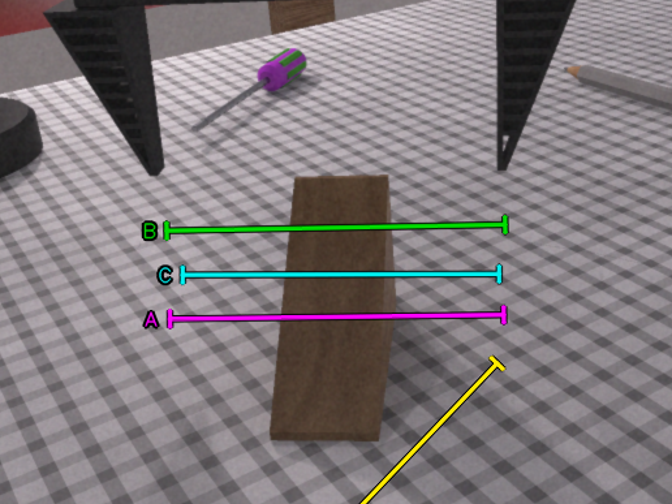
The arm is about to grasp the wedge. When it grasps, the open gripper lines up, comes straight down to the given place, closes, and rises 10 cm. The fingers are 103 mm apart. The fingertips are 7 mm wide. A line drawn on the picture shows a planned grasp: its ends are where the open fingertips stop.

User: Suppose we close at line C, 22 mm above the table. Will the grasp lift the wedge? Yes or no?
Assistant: Yes
